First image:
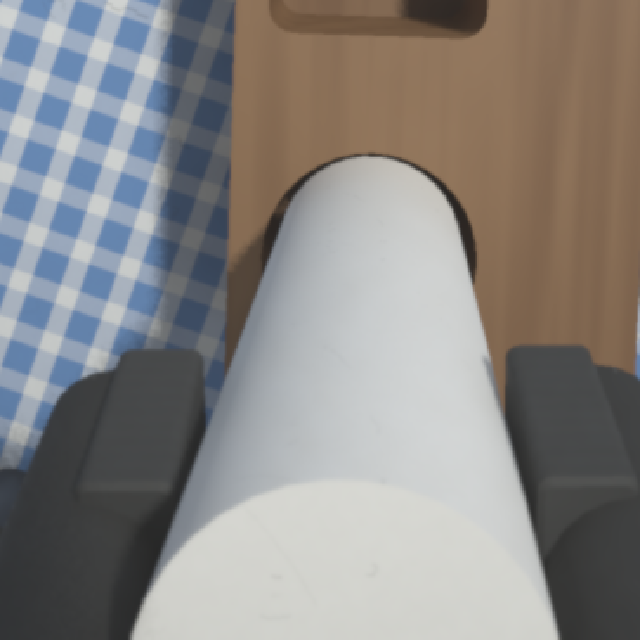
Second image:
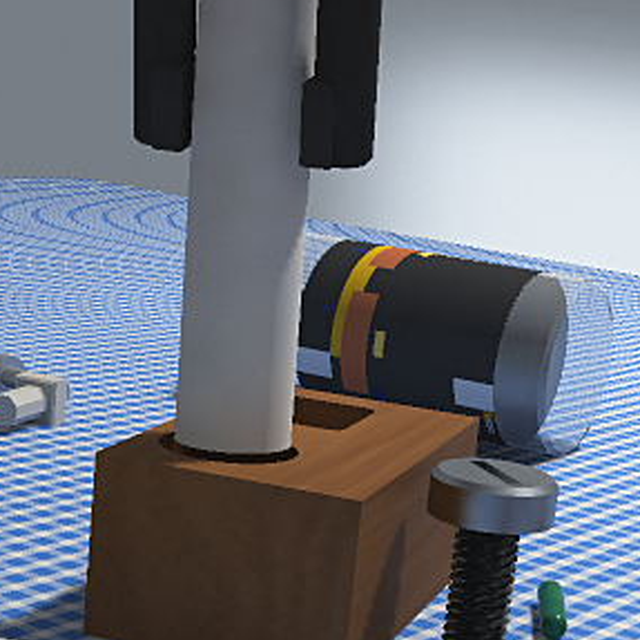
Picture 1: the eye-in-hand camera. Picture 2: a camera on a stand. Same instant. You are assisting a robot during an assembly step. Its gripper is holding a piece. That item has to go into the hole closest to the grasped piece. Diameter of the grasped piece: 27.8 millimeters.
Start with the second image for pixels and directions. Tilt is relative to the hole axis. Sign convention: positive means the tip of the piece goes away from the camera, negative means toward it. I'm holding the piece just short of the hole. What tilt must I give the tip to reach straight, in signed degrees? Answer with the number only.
2
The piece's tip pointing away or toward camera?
toward
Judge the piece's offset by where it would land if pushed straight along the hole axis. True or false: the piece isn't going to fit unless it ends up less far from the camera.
True
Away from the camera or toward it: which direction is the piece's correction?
Toward the camera.
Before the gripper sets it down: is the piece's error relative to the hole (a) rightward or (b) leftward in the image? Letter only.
a
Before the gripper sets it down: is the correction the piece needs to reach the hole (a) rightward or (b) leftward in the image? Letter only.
b
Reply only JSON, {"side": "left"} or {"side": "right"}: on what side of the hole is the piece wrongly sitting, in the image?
{"side": "right"}
